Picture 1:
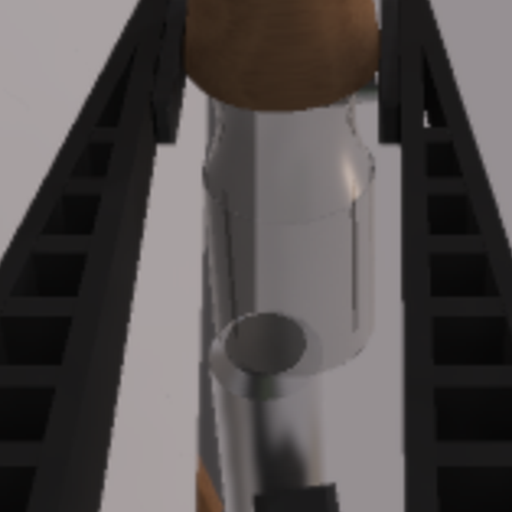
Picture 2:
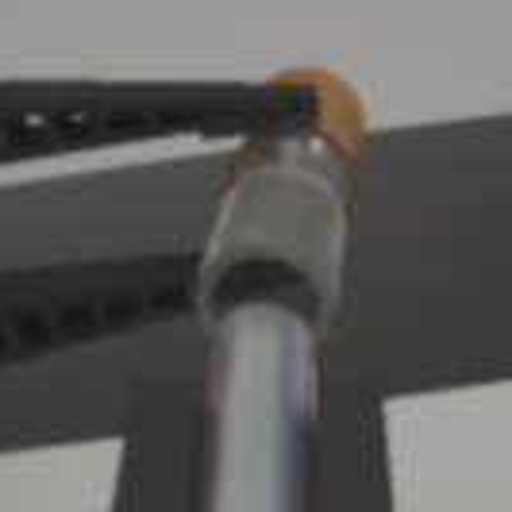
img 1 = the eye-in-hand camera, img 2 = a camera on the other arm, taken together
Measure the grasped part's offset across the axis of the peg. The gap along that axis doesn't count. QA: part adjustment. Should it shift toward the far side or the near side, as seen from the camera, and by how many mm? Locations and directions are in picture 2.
Far side, 3.7 mm
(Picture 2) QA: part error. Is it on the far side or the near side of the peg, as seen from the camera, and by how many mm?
Near side, 3.7 mm
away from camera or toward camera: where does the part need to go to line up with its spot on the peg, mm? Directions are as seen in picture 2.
away from camera, 3.7 mm
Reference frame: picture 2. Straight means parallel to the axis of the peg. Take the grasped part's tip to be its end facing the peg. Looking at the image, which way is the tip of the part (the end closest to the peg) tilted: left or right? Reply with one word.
left
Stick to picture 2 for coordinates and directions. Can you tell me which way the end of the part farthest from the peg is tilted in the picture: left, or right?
Right
